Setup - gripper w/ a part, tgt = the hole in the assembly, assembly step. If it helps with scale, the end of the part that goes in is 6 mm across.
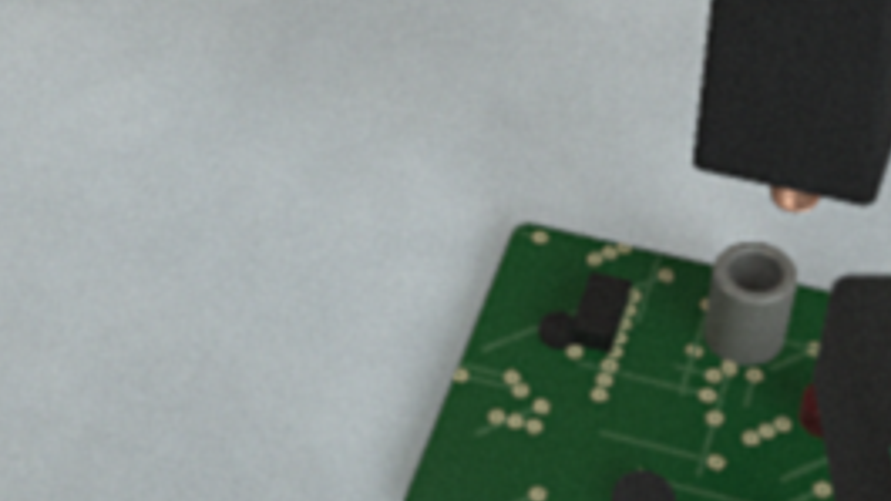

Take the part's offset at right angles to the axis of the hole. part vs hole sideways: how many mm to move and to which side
3 mm, left
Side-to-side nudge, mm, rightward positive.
-3 mm
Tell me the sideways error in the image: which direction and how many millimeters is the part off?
Right, 3 mm
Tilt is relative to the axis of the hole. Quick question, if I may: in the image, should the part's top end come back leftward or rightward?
It should come back 4° rightward.
